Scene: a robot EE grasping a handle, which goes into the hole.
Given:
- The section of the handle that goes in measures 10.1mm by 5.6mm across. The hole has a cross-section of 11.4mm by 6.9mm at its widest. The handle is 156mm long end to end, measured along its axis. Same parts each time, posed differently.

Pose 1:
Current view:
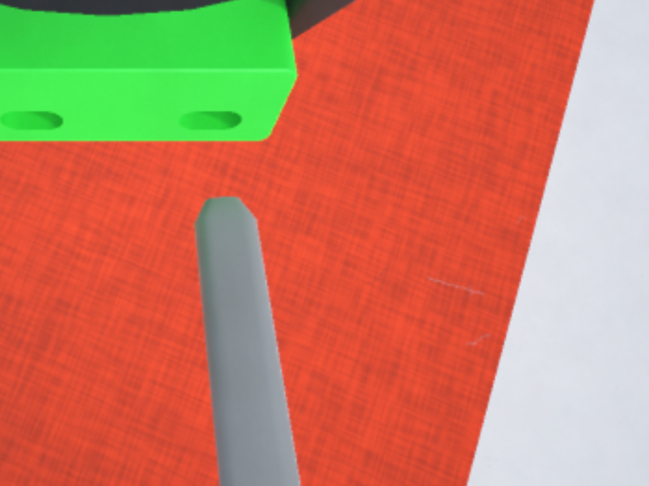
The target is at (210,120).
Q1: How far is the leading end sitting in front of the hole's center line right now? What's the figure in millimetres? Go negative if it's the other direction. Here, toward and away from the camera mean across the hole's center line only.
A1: 1.3

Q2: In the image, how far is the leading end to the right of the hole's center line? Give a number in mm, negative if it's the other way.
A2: 0.9

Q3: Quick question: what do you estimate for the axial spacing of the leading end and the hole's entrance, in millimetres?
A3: 16.2 mm

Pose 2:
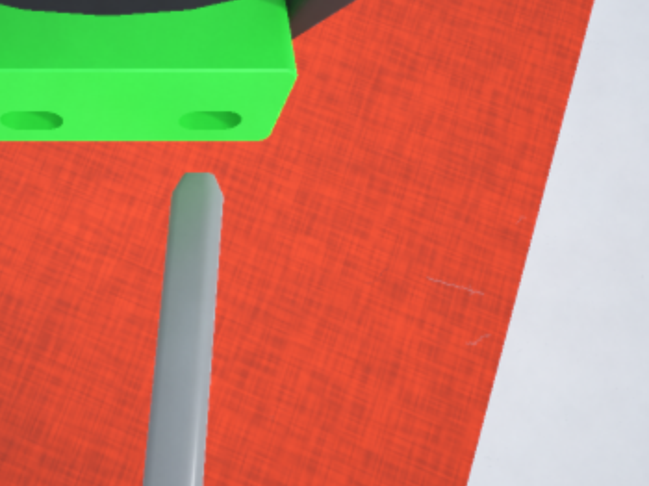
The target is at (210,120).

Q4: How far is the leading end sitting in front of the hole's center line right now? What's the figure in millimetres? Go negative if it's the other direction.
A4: -10.9

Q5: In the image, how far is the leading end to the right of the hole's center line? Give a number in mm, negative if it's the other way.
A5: -2.9

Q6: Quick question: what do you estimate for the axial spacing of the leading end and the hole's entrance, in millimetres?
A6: 5.6 mm

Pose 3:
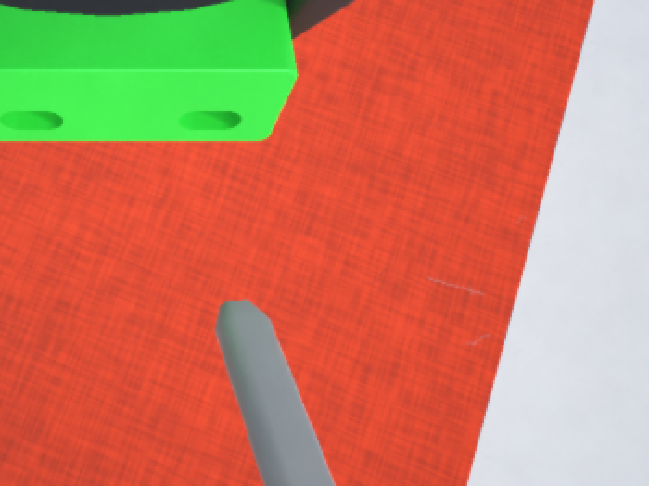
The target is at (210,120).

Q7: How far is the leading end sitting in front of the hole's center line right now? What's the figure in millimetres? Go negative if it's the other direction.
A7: -12.5

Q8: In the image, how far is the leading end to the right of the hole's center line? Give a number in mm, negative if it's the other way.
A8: 1.5

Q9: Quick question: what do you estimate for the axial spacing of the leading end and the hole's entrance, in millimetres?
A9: 30.0 mm
